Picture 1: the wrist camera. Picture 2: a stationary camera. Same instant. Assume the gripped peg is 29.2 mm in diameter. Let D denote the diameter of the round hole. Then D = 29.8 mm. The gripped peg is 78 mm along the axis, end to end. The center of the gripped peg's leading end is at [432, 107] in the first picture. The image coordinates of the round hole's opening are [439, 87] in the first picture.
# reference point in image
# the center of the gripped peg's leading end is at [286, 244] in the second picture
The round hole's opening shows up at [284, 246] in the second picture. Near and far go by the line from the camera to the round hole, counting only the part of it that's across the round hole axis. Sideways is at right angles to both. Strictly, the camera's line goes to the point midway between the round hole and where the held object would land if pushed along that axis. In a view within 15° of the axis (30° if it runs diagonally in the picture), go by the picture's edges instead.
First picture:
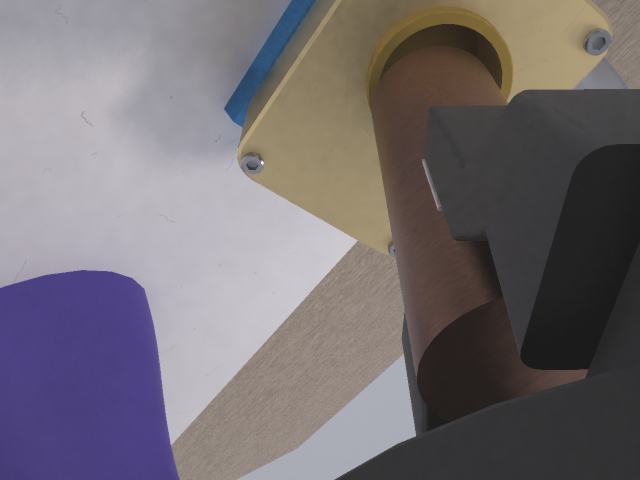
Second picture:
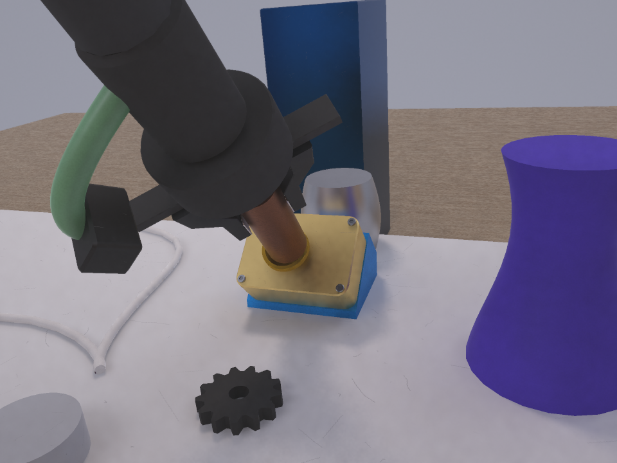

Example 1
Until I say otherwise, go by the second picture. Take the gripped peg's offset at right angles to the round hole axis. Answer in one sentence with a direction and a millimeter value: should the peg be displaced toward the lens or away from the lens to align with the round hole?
It should be displaced 2.7 mm away from the lens.
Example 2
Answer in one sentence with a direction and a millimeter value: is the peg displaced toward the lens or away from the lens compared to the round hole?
It is displaced 2.7 mm toward the lens.
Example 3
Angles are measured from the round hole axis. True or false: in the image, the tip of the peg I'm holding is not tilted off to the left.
False
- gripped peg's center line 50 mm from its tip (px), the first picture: [480, 237]
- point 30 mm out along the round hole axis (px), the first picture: [466, 143]
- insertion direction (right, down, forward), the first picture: [-0.01, -0.59, 0.81]
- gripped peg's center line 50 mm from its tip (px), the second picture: [266, 210]
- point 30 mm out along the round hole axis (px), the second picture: [271, 228]
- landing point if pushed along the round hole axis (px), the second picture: [289, 247]
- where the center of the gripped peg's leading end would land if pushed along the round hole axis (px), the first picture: [429, 98]
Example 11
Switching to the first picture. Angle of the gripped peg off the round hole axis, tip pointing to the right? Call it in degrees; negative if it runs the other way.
1
